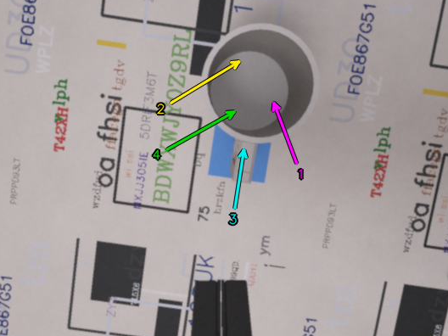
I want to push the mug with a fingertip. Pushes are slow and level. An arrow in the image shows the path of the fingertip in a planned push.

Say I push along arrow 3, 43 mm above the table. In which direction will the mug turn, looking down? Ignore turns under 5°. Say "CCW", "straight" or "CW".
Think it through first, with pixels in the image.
The push goes from (234, 207) to (243, 150).
In the image, it goes mostly up.
The center of mass is at (251, 97).
The push's line passes through the center of mass.
Pushing up, through the center of mass, slides it with almost no turn.
Answer: straight
